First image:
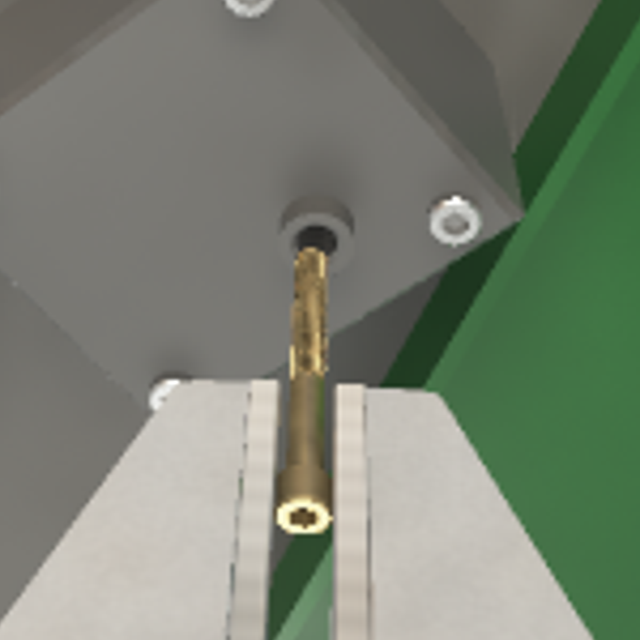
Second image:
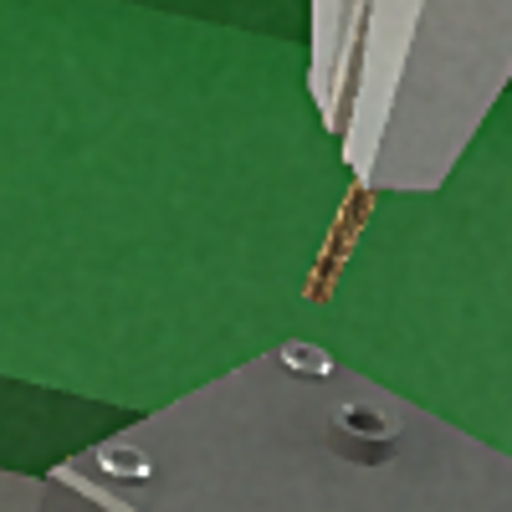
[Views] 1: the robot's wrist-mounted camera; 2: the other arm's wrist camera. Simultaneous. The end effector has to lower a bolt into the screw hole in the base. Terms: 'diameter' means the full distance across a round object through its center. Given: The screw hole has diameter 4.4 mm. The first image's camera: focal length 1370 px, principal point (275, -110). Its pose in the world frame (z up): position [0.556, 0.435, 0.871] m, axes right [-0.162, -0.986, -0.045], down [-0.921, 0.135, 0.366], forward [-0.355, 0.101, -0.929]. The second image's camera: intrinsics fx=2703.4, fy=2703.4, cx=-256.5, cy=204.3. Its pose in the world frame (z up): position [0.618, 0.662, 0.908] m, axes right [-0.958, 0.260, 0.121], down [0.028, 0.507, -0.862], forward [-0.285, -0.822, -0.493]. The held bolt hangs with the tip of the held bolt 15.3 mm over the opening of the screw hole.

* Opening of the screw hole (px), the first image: (316, 245)

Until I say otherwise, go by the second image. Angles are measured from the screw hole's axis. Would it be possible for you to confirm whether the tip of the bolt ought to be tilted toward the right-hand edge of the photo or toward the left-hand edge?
It ought to be tilted toward the right-hand edge.

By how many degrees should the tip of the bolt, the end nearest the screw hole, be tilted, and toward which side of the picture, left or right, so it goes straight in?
9° to the right
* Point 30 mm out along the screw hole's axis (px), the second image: (434, 178)

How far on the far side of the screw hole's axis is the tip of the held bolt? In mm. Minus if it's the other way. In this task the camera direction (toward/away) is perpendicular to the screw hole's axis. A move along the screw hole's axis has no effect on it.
-4.3

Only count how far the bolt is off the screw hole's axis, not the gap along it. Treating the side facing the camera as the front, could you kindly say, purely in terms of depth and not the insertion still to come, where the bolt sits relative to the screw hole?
In front of it
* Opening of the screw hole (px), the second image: (366, 418)
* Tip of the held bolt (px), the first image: (311, 260)
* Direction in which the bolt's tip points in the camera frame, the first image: [0.04, -0.52, 0.85]
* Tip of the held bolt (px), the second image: (315, 296)
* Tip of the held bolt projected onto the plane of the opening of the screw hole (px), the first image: (314, 167)
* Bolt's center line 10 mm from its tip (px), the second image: (352, 217)

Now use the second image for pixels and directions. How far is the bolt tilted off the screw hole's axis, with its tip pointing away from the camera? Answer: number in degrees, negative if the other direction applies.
-4

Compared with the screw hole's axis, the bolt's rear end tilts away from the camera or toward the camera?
Away
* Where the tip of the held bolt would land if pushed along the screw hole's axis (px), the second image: (283, 416)
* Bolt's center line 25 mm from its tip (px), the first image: (303, 505)

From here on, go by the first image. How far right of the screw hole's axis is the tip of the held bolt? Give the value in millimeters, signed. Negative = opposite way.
-0.5

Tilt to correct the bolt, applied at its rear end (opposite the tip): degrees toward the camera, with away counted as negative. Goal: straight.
10°

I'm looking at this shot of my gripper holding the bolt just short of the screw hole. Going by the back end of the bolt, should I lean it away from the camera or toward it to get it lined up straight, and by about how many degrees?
Toward the camera, 10°
